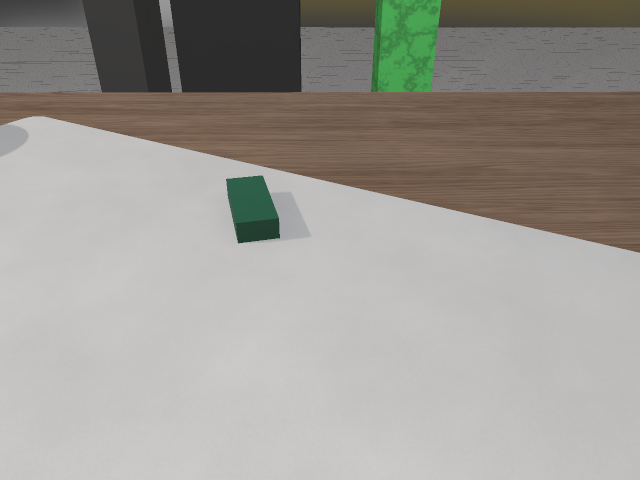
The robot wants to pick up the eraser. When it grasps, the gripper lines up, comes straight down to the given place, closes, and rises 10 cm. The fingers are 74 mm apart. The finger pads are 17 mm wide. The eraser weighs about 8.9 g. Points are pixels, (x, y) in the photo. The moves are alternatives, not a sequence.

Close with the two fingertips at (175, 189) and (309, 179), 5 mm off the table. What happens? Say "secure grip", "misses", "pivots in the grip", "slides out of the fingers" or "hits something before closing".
secure grip

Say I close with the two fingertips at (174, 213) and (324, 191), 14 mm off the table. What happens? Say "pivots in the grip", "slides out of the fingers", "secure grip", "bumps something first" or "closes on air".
closes on air

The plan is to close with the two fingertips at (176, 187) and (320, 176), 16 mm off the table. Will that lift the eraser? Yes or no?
No

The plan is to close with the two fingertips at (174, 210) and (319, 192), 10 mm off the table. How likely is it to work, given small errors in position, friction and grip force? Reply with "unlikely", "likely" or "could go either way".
could go either way
